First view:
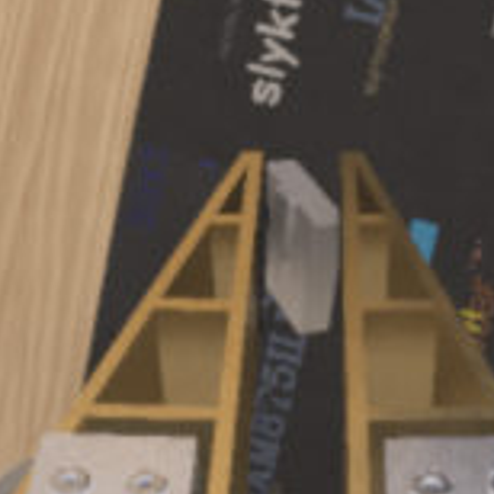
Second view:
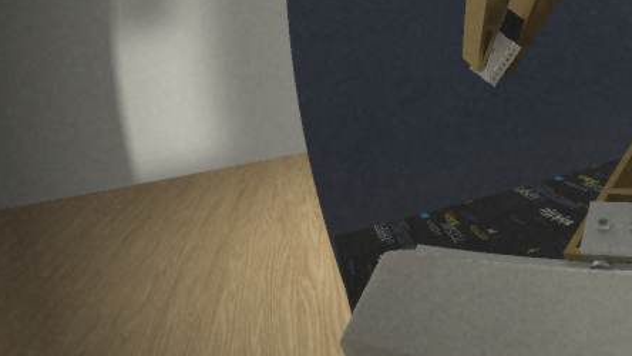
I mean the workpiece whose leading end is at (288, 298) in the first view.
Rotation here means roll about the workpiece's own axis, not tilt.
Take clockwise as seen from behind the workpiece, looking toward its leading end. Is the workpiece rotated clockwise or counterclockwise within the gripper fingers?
counterclockwise
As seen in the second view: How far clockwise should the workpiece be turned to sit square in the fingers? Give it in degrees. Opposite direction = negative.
-24
